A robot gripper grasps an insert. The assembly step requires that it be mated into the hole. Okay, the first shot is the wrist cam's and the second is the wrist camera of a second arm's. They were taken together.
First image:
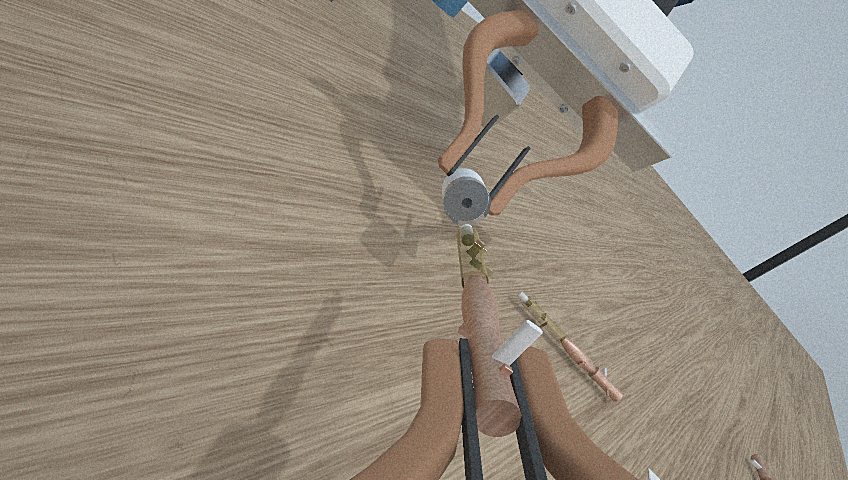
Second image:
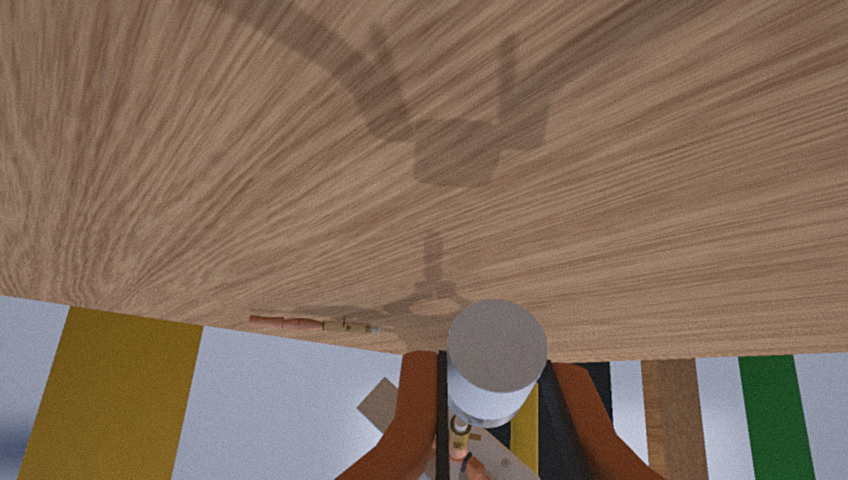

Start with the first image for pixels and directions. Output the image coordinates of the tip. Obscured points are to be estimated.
(466, 229)
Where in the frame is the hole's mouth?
(467, 203)
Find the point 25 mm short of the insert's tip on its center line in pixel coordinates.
(472, 264)
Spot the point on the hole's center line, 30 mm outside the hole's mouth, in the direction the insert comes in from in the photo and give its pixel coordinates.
(473, 226)
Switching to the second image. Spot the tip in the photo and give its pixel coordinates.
(461, 420)
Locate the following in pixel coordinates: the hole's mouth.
(483, 385)
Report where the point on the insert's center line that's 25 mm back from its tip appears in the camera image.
(459, 435)
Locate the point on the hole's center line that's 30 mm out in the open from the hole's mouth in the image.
(471, 420)
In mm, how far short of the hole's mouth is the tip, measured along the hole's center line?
35.7 mm
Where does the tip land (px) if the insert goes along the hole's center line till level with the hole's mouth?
(472, 379)
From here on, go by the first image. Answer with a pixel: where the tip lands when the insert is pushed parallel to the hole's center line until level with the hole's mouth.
(459, 201)
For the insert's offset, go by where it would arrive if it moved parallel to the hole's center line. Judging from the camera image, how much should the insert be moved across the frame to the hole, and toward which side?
2.7 mm toward the right
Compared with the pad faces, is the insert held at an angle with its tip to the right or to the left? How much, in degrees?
0°
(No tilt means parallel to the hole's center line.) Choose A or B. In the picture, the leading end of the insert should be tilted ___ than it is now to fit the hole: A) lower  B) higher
A
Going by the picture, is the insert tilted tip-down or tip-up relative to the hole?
tip-up
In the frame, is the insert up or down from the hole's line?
It's up from the line in the frame.
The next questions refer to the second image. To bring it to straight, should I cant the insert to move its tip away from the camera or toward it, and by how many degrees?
Tip away from the camera, 4°
